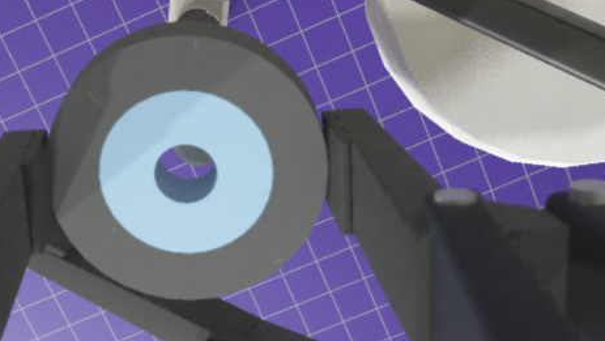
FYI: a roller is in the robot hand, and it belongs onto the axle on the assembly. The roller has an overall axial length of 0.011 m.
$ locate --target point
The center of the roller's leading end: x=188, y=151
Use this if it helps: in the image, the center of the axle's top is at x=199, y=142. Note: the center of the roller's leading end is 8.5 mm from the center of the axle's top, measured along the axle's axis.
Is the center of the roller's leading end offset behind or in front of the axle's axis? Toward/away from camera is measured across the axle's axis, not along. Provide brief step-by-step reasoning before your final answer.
Leading end at x=188, y=151, axle at x=199, y=142
Gap along the axis ≈ 8.5 mm
Pushed straight on, it lands at x=188, y=137
Its miss has a component of 5.5 px toward the viewer
Scale that way ≈ 5.41 px/mm
Offset = 5.5 / 5.41 = 1.0 mm
Answer: In front
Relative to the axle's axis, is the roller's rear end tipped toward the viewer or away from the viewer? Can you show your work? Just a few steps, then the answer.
Leading end at x=188, y=151
10 mm back along its center line: x=186, y=172
If it were straight, that would be at x=188, y=169
The difference has a component of 2.9 px away from the viewer
At about 5.92 px/mm, that's 2.9 / 5.92 = 0.5 mm
Its rear end leans asin(0.5 / 10) = 3° that way, so its leading end points toward the viewer
Answer: Away
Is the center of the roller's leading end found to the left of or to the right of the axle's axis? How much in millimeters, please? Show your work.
Leading end at x=188, y=151, axle at x=199, y=142
Gap along the axis ≈ 8.5 mm
Pushed straight on, it lands at x=188, y=137
Its miss has a component of 10.5 px to the left
Scale that way ≈ 5.64 px/mm
Offset = 10.5 / 5.64 = 1.9 mm
Answer: Left, 1.9 mm
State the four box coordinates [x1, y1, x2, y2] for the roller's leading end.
[56, 19, 322, 270]
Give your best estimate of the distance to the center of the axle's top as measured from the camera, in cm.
18.5 cm
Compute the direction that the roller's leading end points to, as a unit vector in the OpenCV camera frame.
[0.04, -0.37, 0.93]
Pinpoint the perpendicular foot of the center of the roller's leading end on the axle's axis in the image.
x=199, y=156
